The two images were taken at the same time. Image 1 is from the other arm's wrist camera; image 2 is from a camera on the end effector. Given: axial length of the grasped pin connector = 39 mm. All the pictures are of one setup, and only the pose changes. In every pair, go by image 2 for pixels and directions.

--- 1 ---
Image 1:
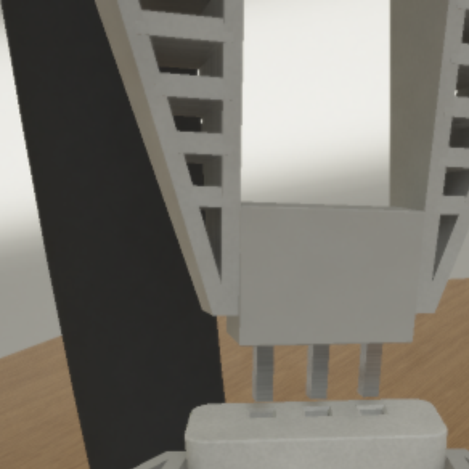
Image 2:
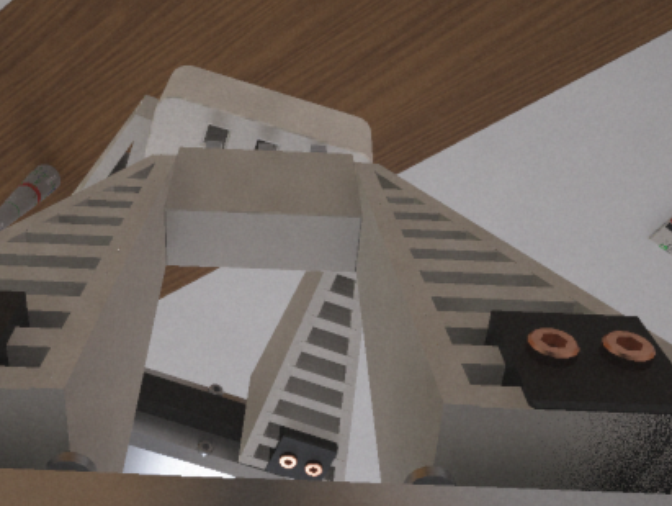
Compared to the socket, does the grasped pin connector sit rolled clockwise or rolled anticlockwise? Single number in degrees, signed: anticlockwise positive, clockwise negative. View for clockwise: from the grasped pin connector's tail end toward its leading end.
14

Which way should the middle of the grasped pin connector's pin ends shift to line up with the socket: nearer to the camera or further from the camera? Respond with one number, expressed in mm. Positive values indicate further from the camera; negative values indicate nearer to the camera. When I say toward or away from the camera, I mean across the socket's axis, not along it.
2

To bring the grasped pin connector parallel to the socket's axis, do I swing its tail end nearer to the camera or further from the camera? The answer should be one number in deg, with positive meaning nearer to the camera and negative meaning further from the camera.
-1

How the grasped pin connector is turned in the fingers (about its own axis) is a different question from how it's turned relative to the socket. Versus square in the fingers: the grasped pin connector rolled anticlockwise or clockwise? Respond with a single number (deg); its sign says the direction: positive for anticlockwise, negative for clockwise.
0

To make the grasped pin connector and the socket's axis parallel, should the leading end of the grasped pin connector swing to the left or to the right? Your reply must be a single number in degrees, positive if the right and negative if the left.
4
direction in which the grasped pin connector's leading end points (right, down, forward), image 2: [0.02, -0.53, 0.85]

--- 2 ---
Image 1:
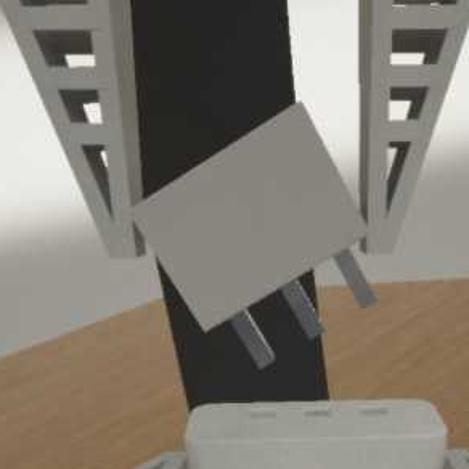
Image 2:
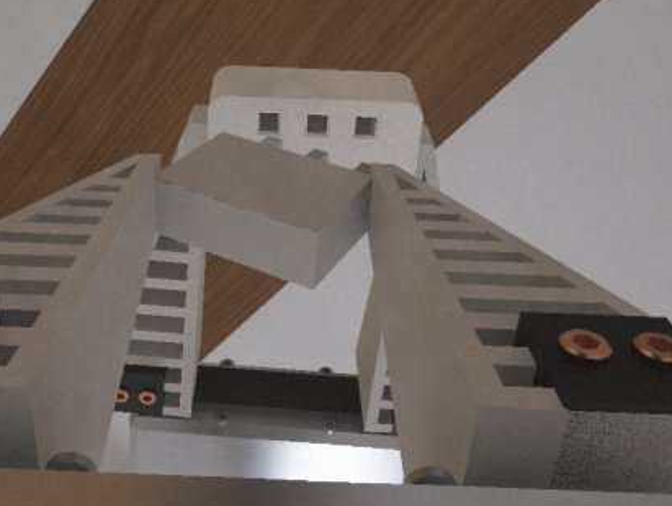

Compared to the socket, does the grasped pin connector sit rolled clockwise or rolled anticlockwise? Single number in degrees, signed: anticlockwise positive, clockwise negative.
0

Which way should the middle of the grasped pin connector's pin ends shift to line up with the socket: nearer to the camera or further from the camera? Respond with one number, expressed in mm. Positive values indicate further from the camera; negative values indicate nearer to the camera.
0

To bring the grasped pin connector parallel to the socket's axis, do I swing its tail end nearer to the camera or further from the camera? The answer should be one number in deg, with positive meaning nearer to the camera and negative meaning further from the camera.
-5

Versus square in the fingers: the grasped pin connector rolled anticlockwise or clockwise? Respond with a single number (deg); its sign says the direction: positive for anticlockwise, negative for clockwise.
0

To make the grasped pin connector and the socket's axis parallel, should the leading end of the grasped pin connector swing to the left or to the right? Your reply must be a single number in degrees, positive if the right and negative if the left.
-29
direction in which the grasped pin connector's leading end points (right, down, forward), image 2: [0.50, -0.44, 0.75]

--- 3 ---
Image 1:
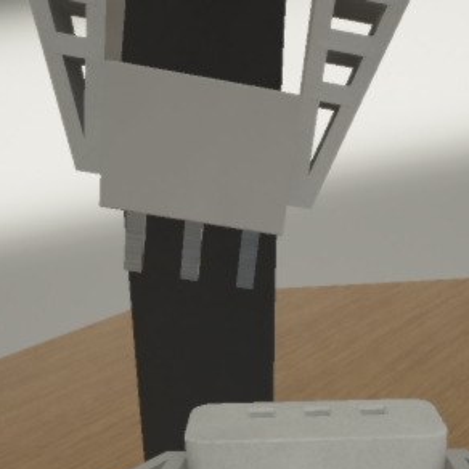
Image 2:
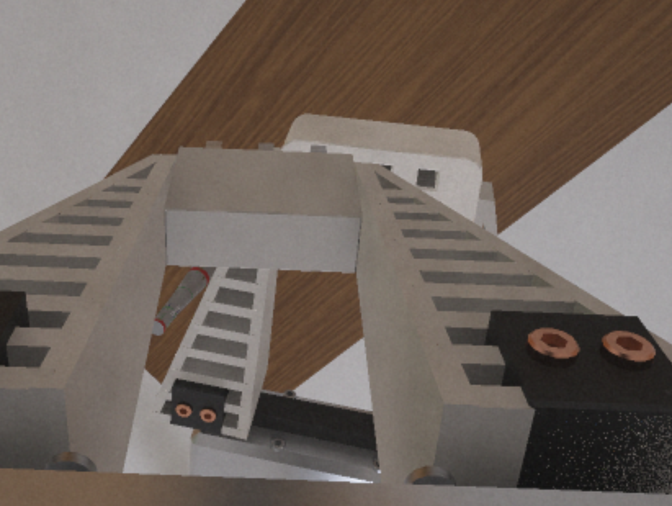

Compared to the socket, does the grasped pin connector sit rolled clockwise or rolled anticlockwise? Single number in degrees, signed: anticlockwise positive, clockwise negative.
0

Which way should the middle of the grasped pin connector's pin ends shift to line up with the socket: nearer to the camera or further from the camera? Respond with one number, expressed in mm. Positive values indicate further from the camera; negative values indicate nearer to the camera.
10

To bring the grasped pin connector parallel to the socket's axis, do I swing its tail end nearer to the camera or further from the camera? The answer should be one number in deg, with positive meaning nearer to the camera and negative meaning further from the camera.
1

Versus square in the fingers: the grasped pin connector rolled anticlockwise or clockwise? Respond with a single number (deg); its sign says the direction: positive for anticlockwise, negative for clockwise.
0

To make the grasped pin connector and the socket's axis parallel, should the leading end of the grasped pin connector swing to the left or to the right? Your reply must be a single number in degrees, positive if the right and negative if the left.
10
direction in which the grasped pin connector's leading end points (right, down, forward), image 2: [0.02, -0.53, 0.85]

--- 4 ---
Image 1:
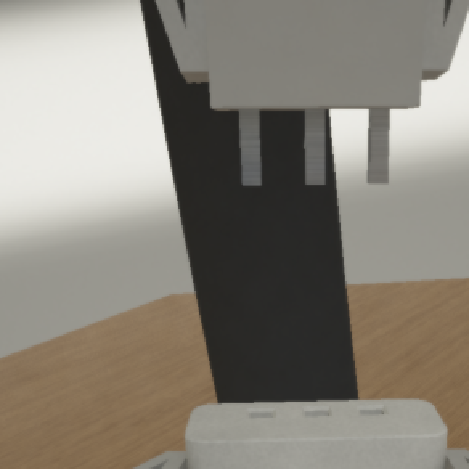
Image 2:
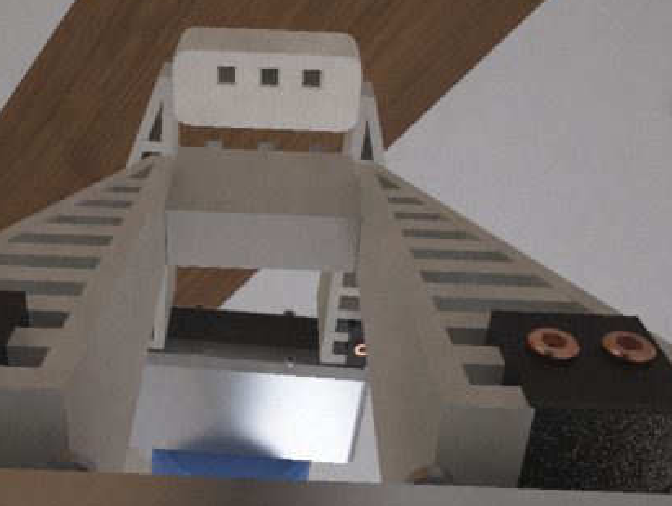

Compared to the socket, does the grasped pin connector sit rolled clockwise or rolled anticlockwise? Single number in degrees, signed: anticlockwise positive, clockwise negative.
0

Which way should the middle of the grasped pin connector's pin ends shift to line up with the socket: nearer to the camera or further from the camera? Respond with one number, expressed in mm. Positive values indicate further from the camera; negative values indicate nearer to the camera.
0

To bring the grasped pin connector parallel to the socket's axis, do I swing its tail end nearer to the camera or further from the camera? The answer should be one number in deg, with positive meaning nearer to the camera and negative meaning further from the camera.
0

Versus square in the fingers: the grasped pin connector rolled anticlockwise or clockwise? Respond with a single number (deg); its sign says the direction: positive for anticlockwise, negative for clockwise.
0

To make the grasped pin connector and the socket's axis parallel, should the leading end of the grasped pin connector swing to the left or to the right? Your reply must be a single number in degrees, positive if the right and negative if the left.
0
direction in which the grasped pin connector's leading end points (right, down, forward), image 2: [0.02, -0.53, 0.85]

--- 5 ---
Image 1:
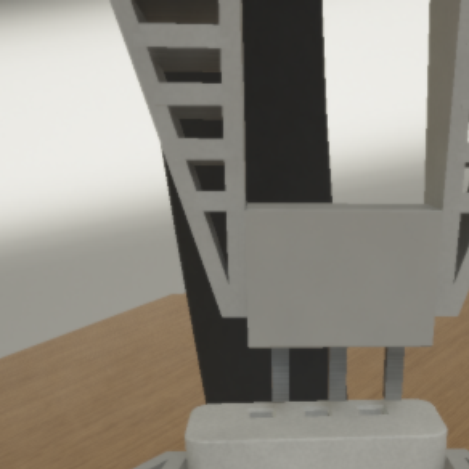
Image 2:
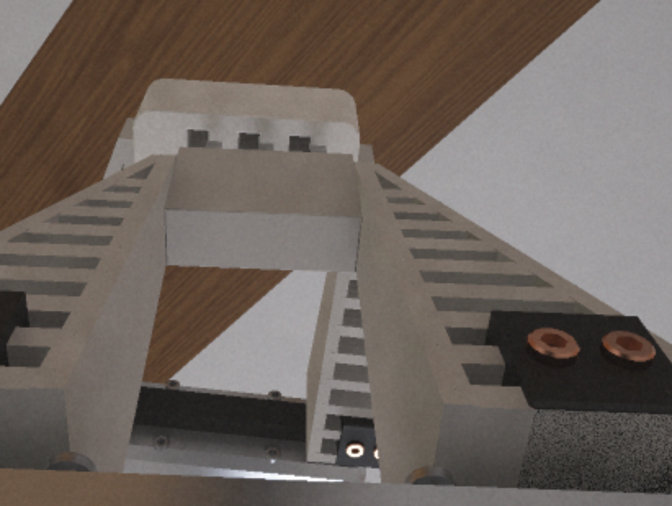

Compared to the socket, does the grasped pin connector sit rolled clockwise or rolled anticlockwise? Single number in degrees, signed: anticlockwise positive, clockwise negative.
1

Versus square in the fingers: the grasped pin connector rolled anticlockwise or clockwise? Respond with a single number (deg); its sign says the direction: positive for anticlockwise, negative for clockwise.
0

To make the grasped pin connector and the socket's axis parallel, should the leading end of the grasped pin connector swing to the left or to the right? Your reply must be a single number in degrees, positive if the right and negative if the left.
1
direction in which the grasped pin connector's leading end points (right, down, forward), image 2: [0.02, -0.53, 0.85]
